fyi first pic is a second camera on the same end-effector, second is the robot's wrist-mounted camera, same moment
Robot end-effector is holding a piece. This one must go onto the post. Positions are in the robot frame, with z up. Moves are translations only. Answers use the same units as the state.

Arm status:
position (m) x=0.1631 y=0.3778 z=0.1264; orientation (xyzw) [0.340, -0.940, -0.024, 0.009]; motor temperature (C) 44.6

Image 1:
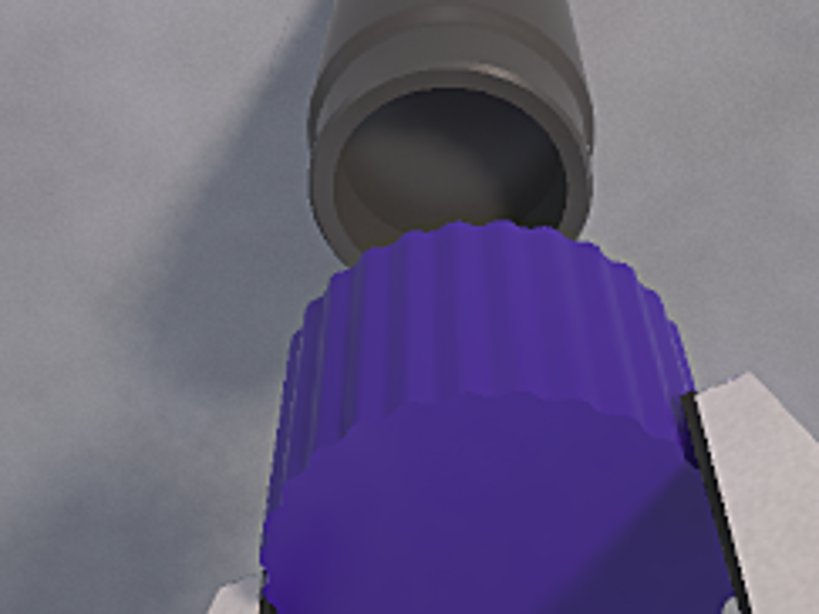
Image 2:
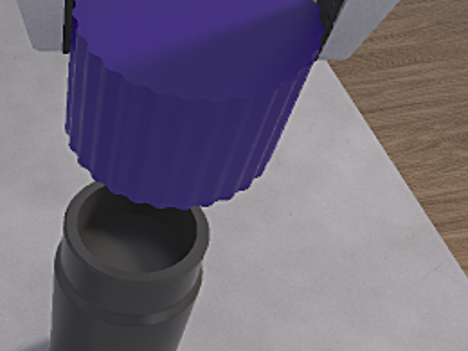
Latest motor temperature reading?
44.6 C

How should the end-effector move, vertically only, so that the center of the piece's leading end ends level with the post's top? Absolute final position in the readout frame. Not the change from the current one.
x=0.1631 y=0.3778 z=0.0920

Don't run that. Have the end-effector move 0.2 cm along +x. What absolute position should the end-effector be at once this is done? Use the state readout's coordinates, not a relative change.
x=0.1651 y=0.3778 z=0.1264
